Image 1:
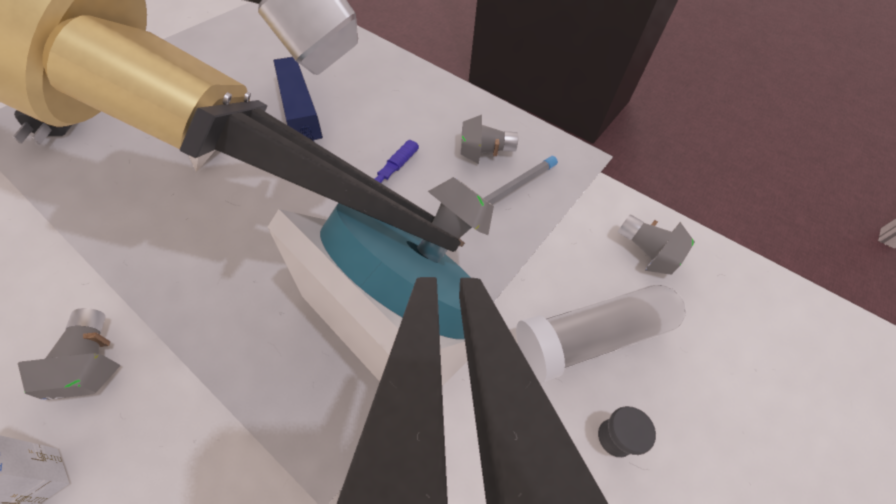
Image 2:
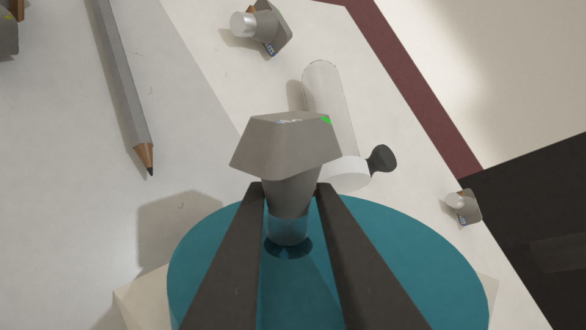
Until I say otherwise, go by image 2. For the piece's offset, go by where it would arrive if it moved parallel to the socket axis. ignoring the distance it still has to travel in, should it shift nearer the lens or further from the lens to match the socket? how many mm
nearer the lens, 5.7 mm
